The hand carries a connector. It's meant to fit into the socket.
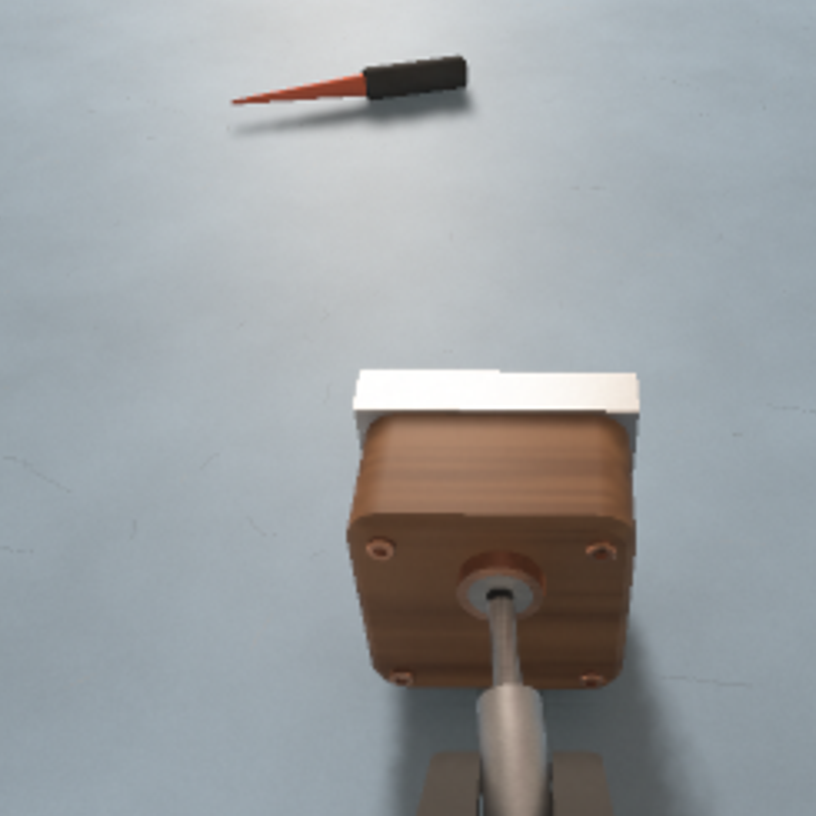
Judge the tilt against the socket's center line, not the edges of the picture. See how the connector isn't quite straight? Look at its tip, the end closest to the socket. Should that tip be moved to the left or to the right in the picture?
Right

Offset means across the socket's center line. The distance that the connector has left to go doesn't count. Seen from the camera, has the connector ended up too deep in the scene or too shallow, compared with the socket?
Too deep
